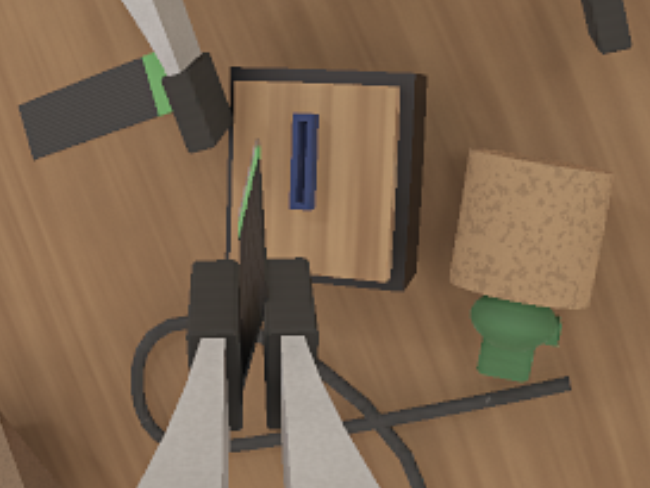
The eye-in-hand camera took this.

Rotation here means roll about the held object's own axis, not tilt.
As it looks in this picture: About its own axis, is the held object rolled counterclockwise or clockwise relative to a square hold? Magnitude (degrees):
clockwise, 13.4°
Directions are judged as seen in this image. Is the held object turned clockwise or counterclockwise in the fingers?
clockwise
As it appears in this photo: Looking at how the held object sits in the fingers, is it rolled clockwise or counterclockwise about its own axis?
clockwise
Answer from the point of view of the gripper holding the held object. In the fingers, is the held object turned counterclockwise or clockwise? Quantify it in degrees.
clockwise, 13.4°
